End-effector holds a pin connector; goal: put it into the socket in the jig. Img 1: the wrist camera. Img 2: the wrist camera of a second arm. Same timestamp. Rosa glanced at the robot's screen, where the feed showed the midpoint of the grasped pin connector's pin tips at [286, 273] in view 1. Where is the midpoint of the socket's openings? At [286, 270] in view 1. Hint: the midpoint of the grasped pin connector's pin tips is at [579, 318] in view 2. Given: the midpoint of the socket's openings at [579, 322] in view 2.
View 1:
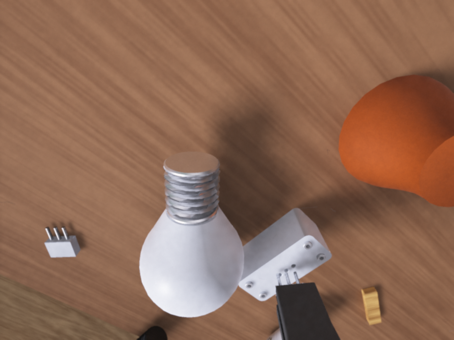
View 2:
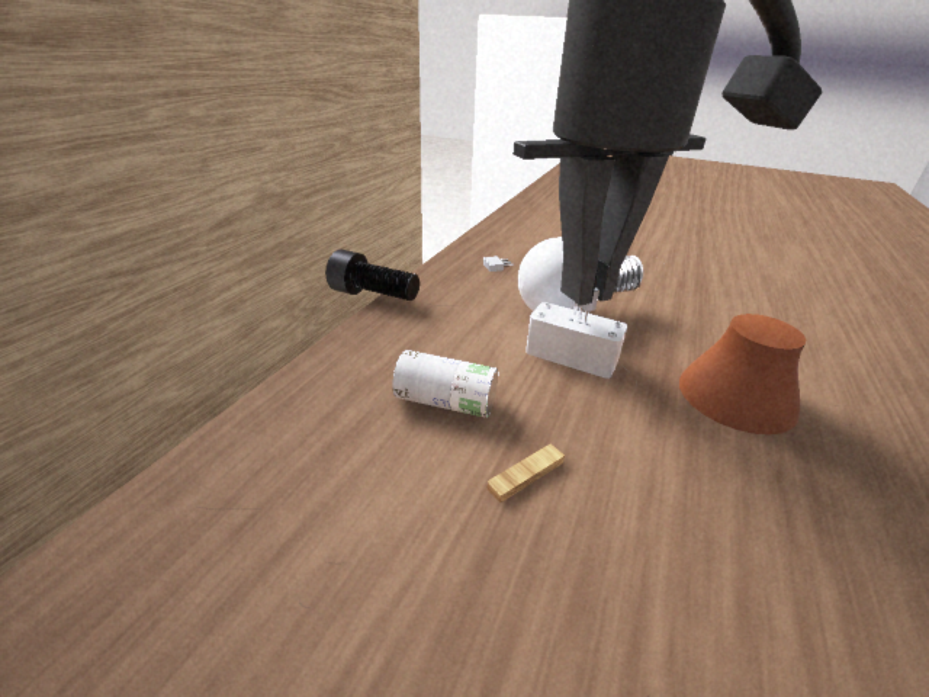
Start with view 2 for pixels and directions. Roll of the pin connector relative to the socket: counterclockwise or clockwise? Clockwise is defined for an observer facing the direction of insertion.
Clockwise
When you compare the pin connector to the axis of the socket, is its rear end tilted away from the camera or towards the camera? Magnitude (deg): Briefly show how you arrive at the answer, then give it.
Tip at [579, 318]
10 mm back along its center line: [582, 303]
If it were straight, that would be at [582, 303]
The difference has a component of 0.0 px away from the camera
At about 0.77 px/mm, that's 0.0 / 0.77 = 0.0 mm
Its rear end leans asin(0.0 / 10) = 0° that way
Final answer: 0°
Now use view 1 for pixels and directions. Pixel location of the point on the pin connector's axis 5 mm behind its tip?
[288, 280]
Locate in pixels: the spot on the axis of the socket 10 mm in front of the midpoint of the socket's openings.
[290, 285]
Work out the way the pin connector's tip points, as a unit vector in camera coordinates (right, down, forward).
[-0.02, -0.43, 0.90]
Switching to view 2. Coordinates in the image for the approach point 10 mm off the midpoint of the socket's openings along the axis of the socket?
[582, 307]
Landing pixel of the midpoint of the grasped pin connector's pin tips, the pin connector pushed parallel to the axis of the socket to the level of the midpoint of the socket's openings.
[579, 321]
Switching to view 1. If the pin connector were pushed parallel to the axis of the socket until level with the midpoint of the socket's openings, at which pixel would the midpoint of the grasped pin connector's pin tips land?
[285, 270]
